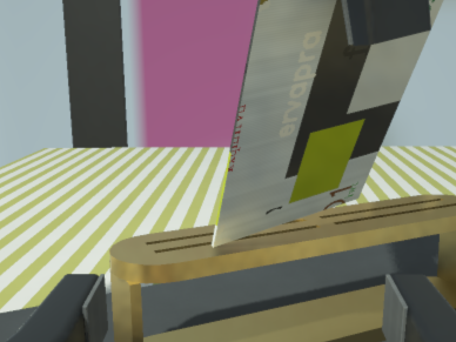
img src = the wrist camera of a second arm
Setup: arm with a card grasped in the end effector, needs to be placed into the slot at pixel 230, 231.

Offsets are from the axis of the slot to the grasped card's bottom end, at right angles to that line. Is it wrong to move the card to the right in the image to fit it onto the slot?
Yes
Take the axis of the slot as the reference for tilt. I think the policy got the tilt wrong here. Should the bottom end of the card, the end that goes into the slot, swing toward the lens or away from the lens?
toward
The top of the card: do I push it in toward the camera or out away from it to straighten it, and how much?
Out away from the camera, 33 degrees
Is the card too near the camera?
Yes
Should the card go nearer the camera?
No
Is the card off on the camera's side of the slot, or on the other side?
the camera's side
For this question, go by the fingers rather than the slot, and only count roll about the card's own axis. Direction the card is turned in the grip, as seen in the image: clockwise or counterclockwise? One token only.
counterclockwise
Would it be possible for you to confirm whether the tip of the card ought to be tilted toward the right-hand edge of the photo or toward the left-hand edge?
It ought to be tilted toward the right-hand edge.
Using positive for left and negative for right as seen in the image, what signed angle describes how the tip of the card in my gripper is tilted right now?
10°
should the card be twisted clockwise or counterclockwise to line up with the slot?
clockwise
